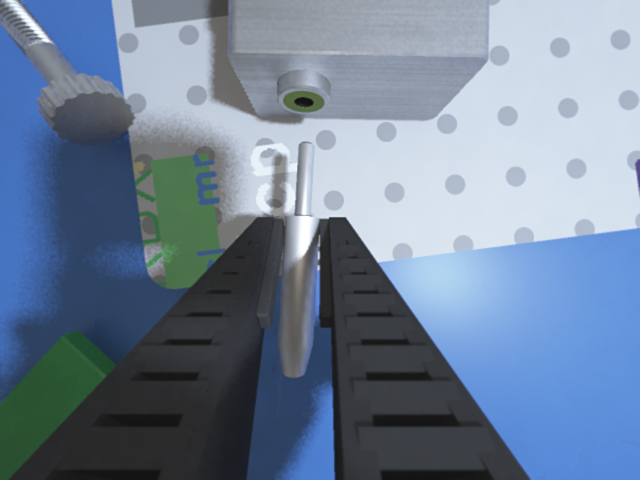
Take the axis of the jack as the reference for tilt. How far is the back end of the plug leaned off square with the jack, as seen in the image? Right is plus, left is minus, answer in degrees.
-2°
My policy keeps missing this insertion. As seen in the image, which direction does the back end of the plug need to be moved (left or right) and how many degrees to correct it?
Right, 2 degrees
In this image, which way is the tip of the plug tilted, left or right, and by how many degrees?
Right, 2 degrees
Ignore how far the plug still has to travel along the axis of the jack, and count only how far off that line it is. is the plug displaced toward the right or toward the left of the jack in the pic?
toward the right
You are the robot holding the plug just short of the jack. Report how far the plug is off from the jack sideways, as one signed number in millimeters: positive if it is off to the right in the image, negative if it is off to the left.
+0.9 mm
